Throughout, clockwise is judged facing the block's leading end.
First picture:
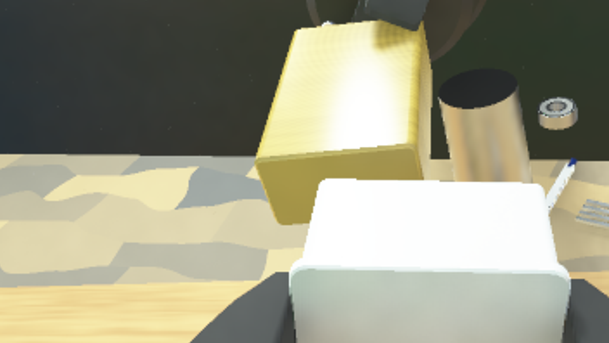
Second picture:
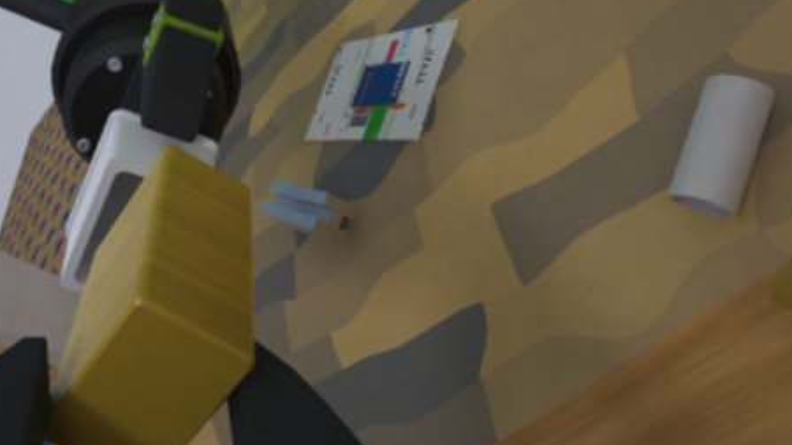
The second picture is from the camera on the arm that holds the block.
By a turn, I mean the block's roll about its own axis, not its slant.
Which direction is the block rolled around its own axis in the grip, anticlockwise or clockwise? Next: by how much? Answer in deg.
Anticlockwise, 29°
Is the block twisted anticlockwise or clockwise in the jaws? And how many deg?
Anticlockwise, 29°
